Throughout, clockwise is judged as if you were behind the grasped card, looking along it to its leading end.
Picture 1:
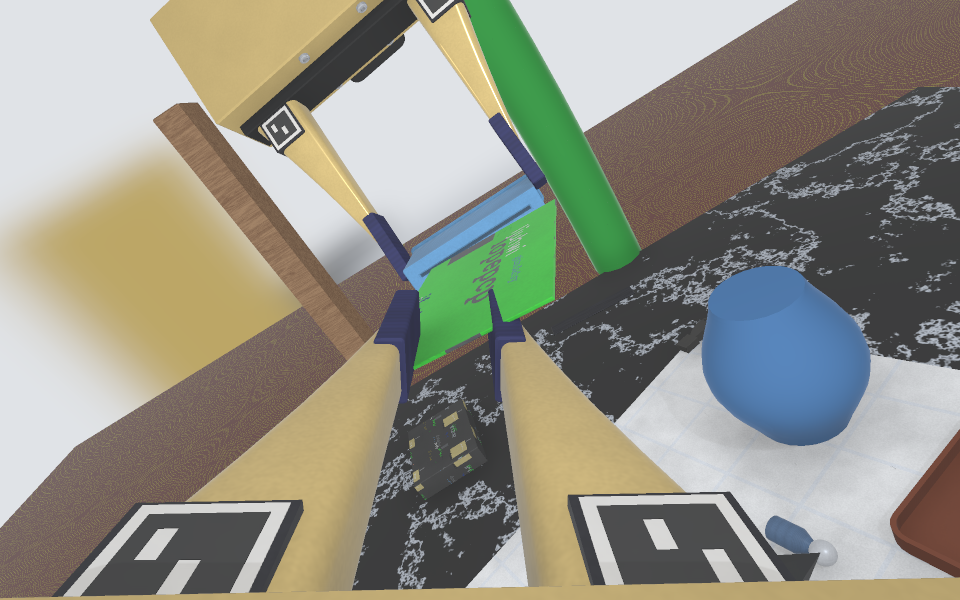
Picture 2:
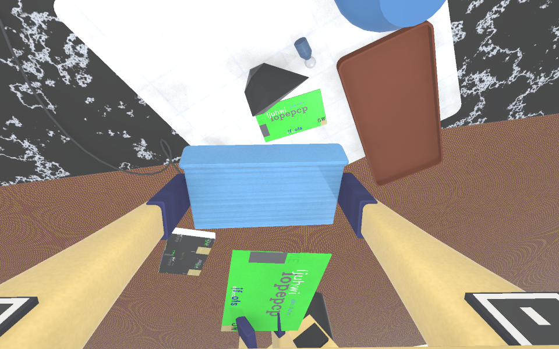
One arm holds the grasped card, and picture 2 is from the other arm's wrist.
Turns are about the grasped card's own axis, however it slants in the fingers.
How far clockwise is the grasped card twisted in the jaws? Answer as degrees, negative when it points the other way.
-32
